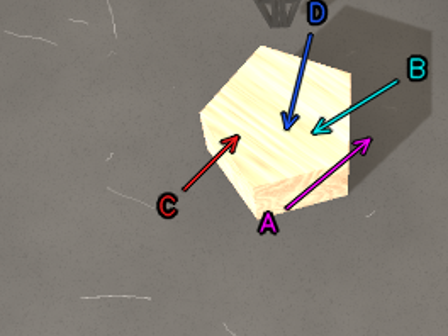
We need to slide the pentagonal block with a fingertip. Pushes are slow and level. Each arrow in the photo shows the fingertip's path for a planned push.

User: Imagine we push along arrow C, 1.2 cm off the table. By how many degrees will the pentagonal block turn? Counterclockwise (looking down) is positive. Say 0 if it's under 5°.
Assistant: -18
